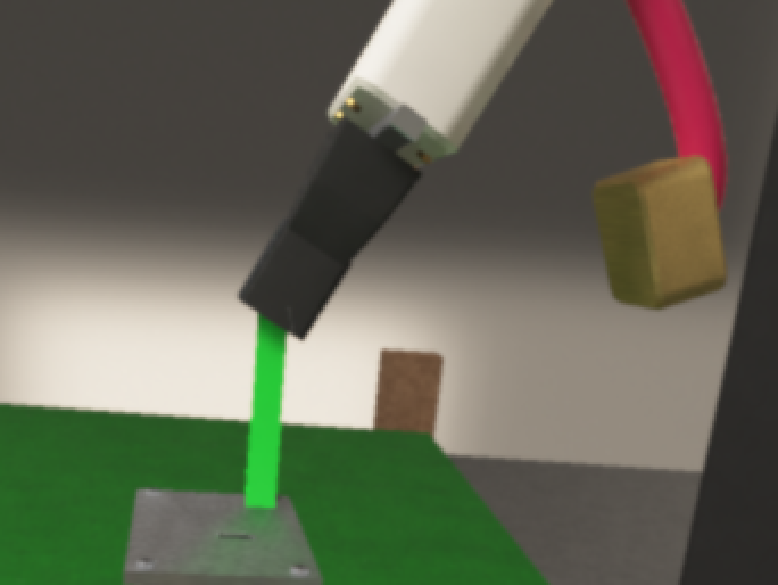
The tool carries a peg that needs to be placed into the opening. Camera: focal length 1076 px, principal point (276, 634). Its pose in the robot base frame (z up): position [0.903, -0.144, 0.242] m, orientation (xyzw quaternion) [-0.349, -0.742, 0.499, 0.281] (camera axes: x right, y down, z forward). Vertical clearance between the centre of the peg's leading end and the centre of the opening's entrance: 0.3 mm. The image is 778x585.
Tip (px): (259, 505)
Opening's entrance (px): (235, 536)
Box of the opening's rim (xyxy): [216, 533, 255, 539]
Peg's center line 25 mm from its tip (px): (265, 431)
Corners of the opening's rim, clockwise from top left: (216, 533), (253, 534), (255, 539), (217, 537)
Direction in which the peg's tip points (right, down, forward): [-0.07, 0.96, 0.29]
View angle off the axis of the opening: 75 degrees
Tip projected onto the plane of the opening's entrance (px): (259, 506)

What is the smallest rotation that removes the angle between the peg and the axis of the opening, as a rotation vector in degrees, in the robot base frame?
[-2, 3, 0]

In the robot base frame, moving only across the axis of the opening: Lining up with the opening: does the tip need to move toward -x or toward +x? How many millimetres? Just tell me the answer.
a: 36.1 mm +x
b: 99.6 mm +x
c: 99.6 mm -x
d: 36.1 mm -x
a

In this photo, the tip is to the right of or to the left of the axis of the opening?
Right

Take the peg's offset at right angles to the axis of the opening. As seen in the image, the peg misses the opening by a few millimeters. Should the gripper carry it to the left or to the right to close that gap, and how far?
To the left, 7.0 mm

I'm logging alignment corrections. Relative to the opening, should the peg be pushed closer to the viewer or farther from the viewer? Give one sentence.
It should be pushed closer to the viewer.

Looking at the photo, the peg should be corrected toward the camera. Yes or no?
Yes

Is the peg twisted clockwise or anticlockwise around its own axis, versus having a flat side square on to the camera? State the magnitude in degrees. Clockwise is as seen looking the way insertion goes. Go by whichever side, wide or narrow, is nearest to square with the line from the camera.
Hard to tell from this view: somewhere between 19 degrees clockwise and 18 degrees anticlockwise. I'd look again from closer, or from another side.

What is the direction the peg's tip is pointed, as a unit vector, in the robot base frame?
[0.05, 0.03, -1.00]

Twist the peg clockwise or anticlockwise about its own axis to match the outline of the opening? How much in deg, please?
Unclear from this view: probably between 30 degrees clockwise and 7 degrees anticlockwise. I'd look again from closer, or from another side.

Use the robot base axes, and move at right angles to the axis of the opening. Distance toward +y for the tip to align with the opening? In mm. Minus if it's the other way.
+18.7

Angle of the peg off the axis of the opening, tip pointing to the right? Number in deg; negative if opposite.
0
